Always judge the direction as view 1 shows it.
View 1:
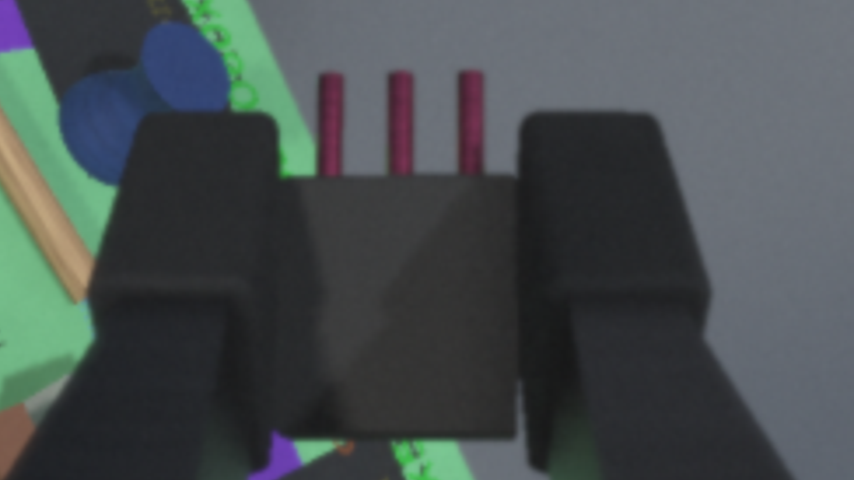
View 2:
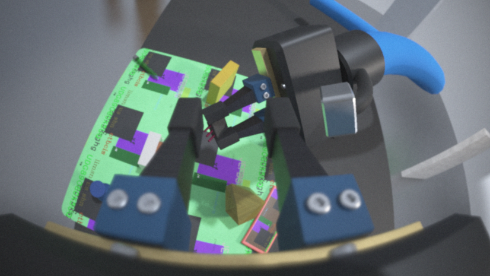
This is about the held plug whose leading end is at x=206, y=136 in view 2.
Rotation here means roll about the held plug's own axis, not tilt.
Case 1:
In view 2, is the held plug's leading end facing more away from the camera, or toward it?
Toward
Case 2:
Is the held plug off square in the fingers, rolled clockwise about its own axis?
No
